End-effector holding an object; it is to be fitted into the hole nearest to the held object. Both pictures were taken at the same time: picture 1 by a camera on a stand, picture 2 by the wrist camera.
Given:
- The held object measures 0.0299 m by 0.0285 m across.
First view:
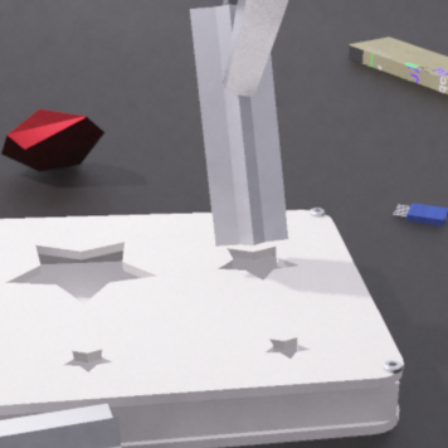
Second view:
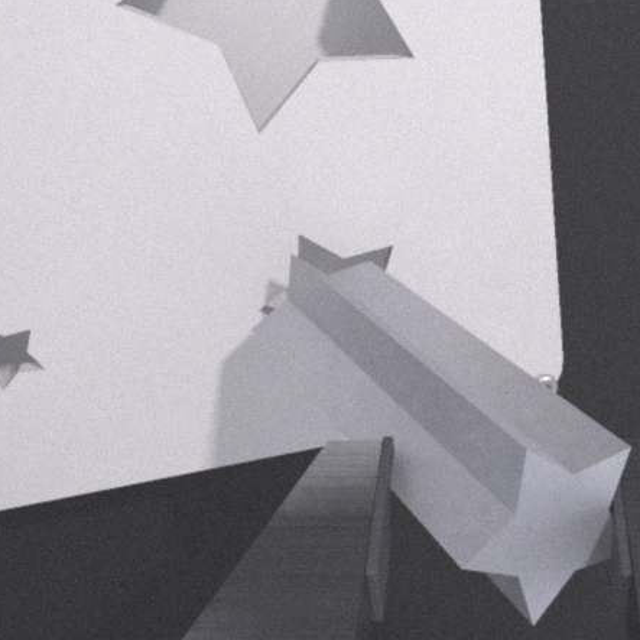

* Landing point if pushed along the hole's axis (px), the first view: (251, 265)
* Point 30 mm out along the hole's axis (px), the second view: (346, 364)
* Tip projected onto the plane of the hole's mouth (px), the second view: (318, 289)
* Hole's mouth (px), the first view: (256, 261)
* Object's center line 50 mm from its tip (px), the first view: (239, 120)

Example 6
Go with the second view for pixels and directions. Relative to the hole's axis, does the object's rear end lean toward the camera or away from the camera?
Toward

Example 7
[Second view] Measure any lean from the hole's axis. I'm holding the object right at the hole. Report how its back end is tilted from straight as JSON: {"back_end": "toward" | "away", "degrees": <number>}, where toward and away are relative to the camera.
{"back_end": "toward", "degrees": 5}
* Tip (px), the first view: (251, 241)
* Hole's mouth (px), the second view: (336, 297)
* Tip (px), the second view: (320, 312)

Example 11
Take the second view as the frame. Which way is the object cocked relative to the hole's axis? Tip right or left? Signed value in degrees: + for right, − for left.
-18

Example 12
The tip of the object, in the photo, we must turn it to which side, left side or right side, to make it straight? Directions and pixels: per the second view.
right

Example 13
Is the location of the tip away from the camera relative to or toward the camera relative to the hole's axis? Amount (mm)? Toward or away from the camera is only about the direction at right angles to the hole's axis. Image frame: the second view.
Toward, 2.6 mm

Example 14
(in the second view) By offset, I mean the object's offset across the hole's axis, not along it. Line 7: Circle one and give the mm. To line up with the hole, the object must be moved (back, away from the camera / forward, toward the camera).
Back, away from the camera, 2.6 mm
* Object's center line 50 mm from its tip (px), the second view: (420, 403)
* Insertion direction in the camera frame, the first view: [-0.09, 0.89, 0.45]

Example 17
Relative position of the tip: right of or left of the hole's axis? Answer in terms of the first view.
Left
